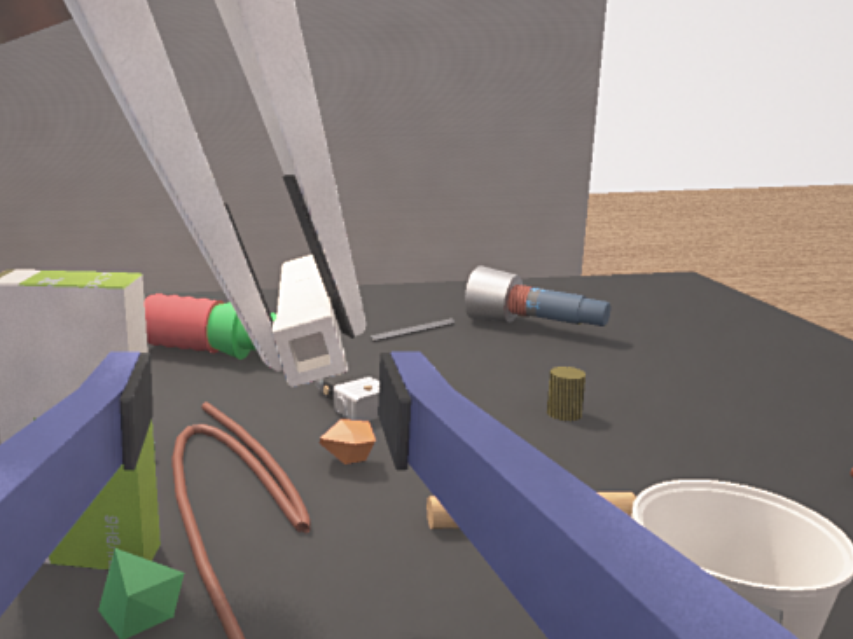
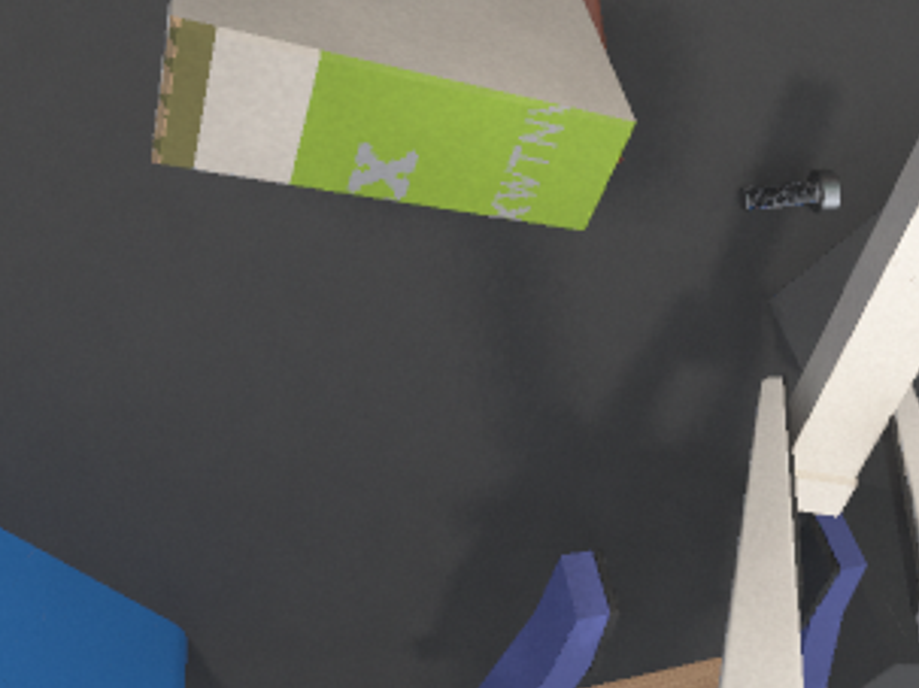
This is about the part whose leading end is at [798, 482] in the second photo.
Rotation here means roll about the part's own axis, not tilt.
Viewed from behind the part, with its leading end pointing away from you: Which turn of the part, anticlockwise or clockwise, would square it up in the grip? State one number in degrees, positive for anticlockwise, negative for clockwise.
-4.0

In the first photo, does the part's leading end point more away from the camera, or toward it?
toward

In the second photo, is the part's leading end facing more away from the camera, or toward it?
away
